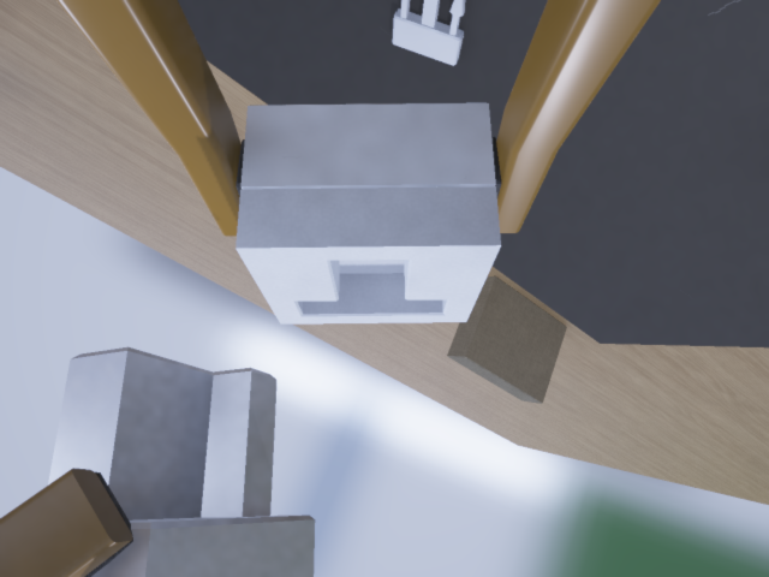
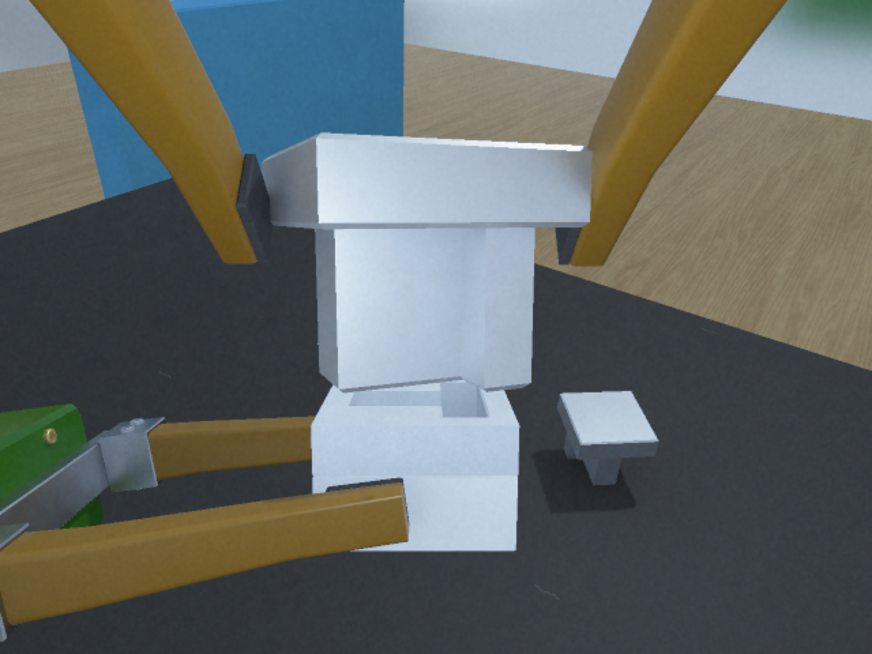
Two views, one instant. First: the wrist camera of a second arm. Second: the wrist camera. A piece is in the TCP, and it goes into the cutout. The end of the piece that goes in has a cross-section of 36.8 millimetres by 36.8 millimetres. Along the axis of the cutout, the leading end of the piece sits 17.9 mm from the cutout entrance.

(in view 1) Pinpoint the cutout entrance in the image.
(371, 291)

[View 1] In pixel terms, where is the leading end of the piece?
(164, 367)

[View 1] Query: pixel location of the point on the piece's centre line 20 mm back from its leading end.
(153, 458)

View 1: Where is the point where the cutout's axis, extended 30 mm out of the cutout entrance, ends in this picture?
(371, 418)

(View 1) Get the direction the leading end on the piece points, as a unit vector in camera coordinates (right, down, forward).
[-0.02, -0.94, 0.35]

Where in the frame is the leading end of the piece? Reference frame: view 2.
(412, 377)

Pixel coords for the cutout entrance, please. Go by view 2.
(417, 396)

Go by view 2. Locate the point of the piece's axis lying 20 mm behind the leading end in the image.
(411, 284)

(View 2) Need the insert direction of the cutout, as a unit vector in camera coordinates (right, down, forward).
[-0.01, 0.99, 0.17]

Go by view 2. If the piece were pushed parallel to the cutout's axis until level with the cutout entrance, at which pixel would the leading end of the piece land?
(412, 456)

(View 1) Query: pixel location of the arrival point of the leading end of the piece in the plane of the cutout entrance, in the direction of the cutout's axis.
(173, 293)

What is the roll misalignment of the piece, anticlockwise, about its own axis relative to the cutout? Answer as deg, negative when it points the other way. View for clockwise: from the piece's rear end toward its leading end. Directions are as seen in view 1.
23

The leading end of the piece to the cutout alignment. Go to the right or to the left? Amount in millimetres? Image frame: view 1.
46.5 mm right
